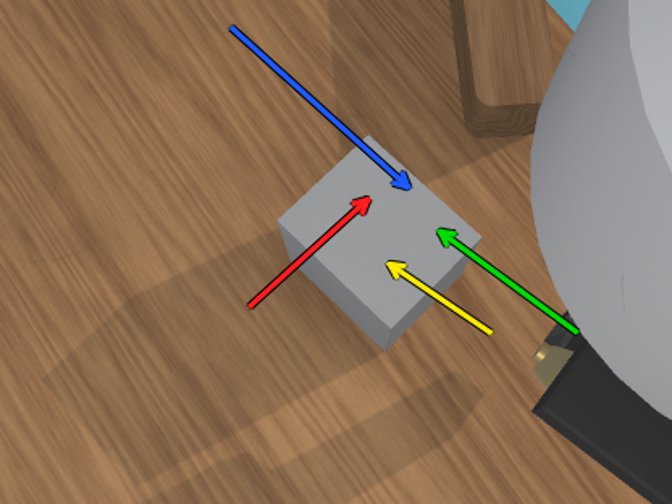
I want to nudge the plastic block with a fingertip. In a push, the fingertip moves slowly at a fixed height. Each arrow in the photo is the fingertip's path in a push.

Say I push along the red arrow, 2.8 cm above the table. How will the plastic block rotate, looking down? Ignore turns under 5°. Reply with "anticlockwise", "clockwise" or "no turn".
clockwise
